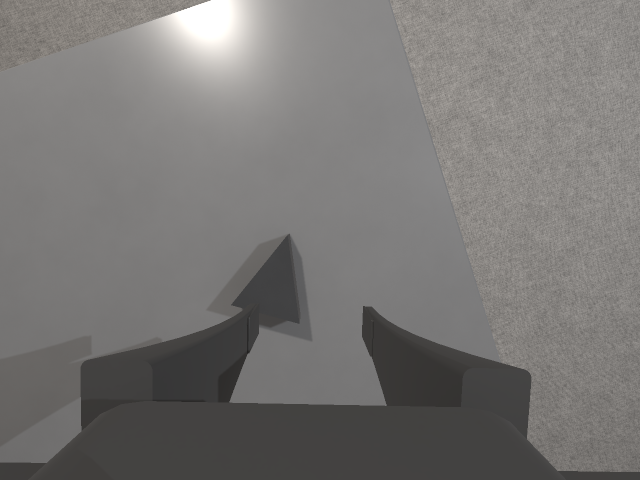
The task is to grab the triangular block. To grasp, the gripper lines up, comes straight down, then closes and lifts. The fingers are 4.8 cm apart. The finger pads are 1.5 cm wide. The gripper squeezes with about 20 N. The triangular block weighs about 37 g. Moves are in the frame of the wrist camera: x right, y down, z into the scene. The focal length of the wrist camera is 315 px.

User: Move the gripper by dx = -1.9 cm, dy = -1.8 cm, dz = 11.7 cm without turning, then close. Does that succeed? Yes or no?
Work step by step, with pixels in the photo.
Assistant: Open fingertips: (263, 261) and (320, 263)
Their height above the table: 0.5 cm
Way in: a finger hits the triangular block at (258, 273).
Answer: No

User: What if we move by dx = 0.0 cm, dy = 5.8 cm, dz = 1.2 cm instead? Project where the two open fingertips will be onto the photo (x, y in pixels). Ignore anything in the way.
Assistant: (263, 427) and (359, 428)

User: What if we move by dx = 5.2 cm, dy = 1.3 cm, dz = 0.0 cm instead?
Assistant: (370, 345) and (472, 348)
